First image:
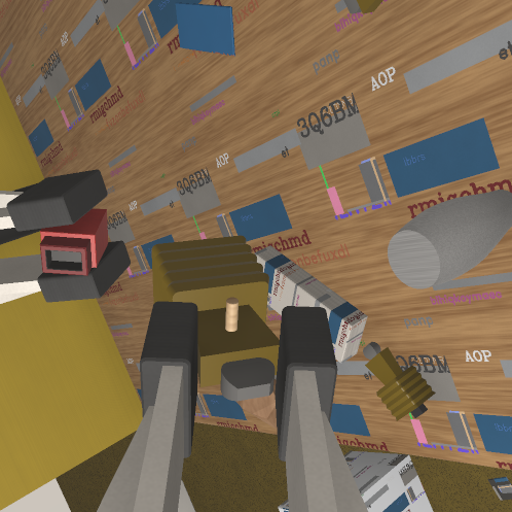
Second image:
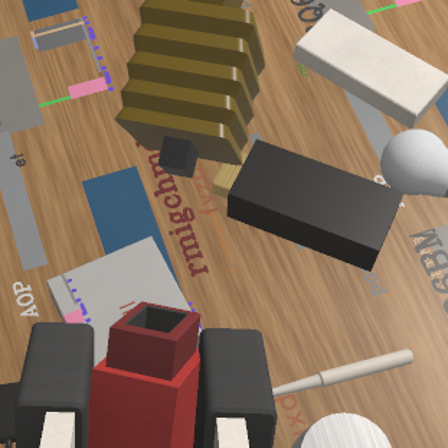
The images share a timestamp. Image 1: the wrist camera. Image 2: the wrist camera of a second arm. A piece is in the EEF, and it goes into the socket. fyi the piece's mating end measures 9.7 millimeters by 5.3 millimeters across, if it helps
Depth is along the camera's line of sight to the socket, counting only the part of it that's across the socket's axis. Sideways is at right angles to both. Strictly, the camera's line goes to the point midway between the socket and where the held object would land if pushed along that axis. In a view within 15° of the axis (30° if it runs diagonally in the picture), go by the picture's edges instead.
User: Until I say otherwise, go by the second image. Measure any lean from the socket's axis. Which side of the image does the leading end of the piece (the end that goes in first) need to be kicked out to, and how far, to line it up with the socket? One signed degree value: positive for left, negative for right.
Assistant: -5.8°
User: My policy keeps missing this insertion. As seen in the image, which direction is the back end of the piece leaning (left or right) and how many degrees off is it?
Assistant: Right, 5.8 degrees
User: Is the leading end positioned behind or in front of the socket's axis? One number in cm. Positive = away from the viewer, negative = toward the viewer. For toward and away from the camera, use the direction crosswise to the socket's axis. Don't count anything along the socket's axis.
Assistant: 4.41
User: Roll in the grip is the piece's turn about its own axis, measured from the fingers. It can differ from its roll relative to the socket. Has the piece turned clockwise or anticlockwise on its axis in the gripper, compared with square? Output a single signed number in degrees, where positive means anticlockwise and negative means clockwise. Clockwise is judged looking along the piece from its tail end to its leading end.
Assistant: -0.3
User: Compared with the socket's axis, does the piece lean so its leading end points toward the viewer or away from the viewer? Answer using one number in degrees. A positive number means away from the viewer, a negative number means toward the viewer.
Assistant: -16.3
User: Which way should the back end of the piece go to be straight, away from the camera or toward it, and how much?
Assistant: Toward the camera, 16.3 degrees.
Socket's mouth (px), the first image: (63, 260)
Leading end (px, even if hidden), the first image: (195, 263)
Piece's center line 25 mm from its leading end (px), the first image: (217, 311)
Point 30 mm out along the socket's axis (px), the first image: (37, 311)
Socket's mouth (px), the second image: (157, 318)
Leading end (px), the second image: (175, 171)
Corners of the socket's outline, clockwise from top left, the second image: (125, 323), (147, 305), (187, 313), (168, 332)
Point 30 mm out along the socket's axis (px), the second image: (181, 117)
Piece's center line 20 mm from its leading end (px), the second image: (198, 70)
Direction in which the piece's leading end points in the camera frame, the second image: [-0.22, 0.97, 0.03]
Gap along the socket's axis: 1.59 cm
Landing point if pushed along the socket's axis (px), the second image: (165, 251)
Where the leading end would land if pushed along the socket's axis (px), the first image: (198, 239)
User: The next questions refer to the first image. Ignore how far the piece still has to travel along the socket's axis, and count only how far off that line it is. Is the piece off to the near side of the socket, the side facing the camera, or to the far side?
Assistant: near
